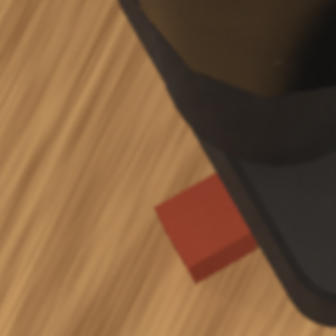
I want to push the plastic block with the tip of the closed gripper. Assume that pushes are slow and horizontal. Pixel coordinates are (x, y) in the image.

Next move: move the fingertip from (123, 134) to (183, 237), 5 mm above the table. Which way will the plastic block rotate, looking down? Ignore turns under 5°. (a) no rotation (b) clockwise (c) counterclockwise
c
